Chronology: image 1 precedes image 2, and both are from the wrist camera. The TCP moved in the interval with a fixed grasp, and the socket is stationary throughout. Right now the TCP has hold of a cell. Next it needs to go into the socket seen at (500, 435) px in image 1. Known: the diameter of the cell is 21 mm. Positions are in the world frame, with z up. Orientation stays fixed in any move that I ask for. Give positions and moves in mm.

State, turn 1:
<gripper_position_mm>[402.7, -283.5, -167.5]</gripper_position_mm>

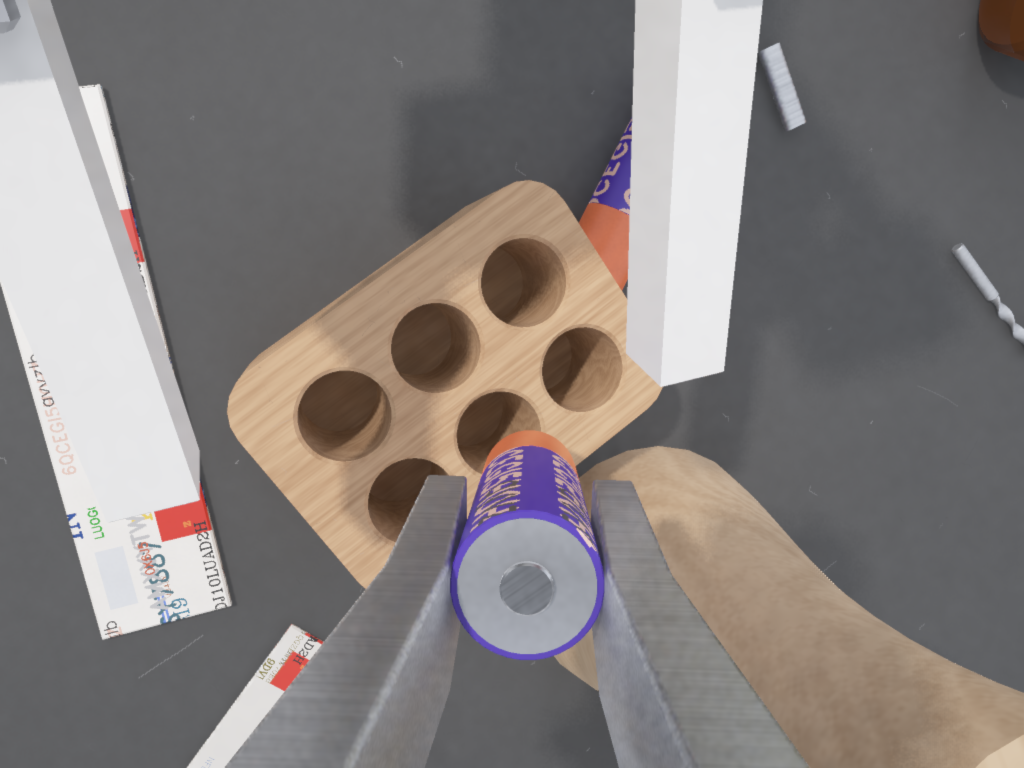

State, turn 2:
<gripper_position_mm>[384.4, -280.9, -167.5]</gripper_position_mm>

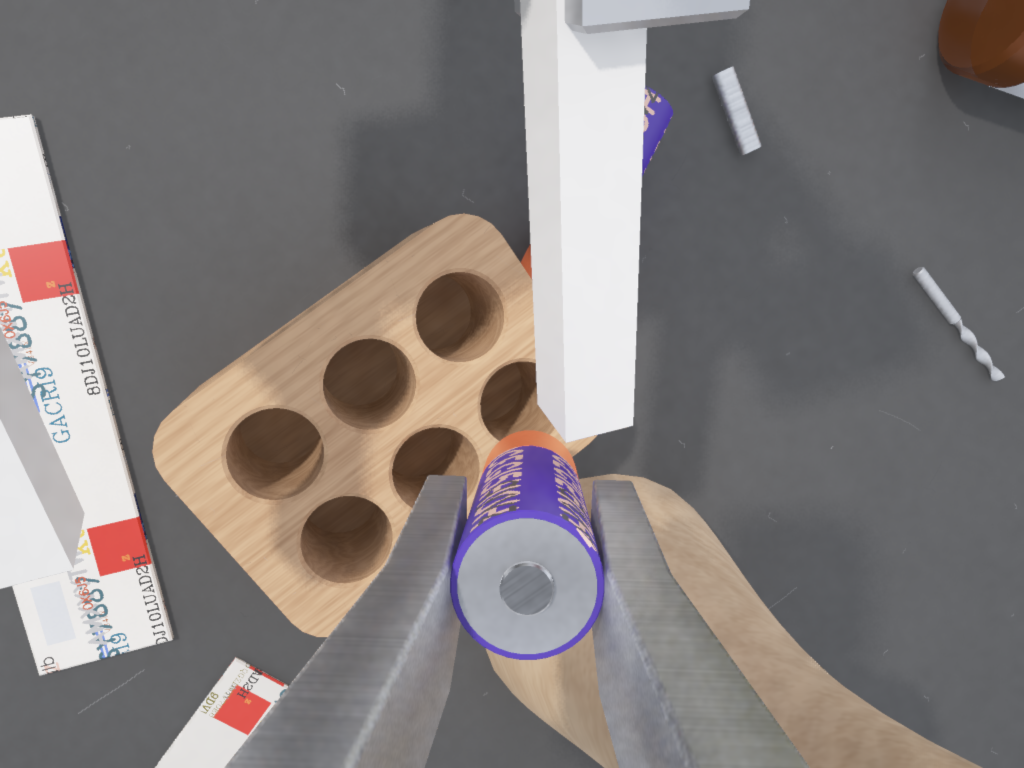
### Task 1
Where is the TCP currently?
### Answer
[384.4, -280.9, -167.5]

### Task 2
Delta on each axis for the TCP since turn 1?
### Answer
[-18.3, 2.6, 0.0]
